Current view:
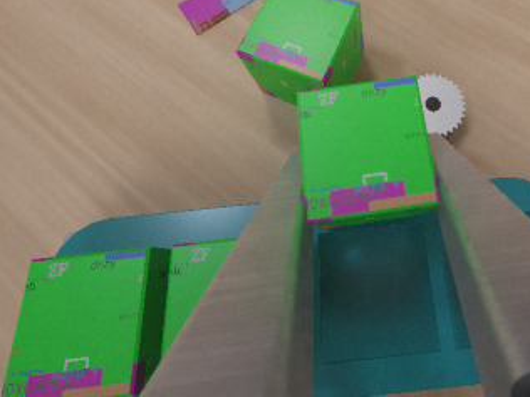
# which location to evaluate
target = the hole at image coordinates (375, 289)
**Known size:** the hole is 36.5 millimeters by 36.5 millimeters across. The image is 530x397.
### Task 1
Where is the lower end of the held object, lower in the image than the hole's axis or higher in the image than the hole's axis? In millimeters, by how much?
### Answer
Higher, 37.4 mm

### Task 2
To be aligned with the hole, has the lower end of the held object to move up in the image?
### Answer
No

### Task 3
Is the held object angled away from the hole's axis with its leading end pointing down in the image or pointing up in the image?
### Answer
Up

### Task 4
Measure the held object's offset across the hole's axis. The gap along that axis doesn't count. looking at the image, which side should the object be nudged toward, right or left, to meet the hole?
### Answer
right

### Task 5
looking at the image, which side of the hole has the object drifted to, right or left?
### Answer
left

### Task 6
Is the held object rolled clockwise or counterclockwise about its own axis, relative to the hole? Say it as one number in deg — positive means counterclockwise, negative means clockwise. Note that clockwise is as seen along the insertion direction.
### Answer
2

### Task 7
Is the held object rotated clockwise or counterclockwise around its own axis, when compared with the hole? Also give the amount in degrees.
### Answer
Counterclockwise, 2 degrees
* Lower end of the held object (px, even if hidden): (369, 168)
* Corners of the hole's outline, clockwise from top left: (317, 233), (422, 222), (440, 351), (322, 364)
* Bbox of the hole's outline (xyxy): [317, 222, 440, 364]

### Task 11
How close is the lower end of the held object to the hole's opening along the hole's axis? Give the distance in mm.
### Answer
Hard to tell when looking along the axis: roughly 0 to 9 mm. A look from the side would settle it.
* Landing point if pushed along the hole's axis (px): (369, 169)
